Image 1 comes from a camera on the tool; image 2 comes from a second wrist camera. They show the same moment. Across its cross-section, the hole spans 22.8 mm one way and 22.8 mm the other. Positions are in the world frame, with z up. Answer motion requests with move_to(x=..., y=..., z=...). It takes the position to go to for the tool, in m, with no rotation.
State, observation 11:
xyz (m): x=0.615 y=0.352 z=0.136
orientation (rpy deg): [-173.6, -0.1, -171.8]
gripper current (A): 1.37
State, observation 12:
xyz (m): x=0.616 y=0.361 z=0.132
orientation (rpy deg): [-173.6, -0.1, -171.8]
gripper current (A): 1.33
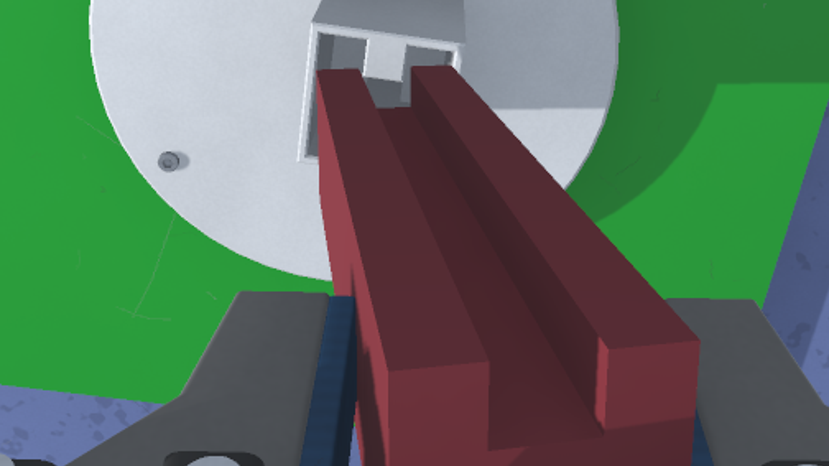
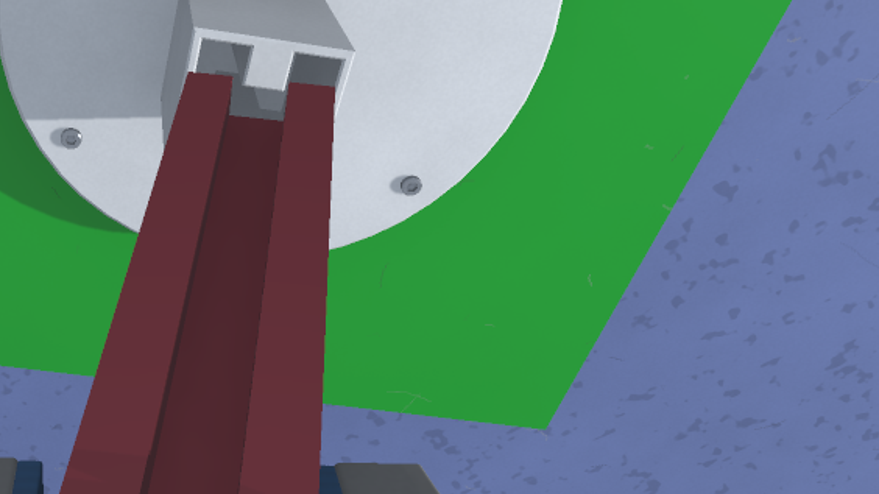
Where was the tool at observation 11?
x=0.615 y=0.352 z=0.136

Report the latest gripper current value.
1.33 A
